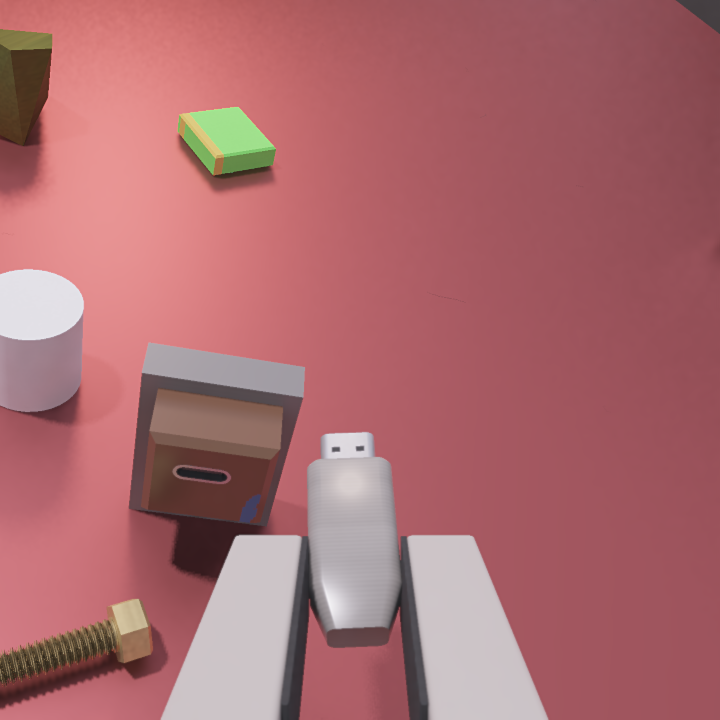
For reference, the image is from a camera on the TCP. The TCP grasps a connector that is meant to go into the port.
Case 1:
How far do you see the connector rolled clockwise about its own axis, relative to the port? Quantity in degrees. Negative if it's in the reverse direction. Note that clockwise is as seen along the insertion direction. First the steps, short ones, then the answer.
Across its tip, its midline runs from [320, 438] to [373, 436]
Matched to the port, that would run from [321, 434] to [372, 440]
So it's rolled about 13° counterclockwise
So: -13

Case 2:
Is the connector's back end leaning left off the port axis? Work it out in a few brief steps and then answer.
Tip at [347, 437]
30 mm back along its center line: [356, 614]
If it were straight, that would be at [347, 613]
The difference has a component of 9.9 px right
At about 7.6 px/mm, that's 9.9 / 7.6 = 1.3 mm
Its back end leans asin(1.3 / 30) = 2° that way, so its tip points left
So: No

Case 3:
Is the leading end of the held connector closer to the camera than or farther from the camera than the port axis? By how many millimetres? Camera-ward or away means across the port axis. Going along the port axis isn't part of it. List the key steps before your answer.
Tip at [347, 437], port at [201, 474]
Gap along the axis ≈ 2.9 mm
Pushed straight in, it lands at [347, 423]
Its miss has a component of 60.8 px closer to the camera
Scale that way ≈ 3.93 px/mm
Offset = 60.8 / 3.93 = 15.5 mm
So: Closer, 15.5 mm

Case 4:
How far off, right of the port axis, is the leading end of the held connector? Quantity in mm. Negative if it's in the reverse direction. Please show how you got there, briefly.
Tip at [347, 437], port at [201, 474]
Gap along the axis ≈ 2.9 mm
Pushed straight in, it lands at [347, 423]
Its miss has a component of 140.7 px right
Scale that way ≈ 6.2 px/mm
Offset = 140.7 / 6.2 = 22.7 mm
So: 22.7
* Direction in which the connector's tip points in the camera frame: [-0.05, -0.71, 0.70]
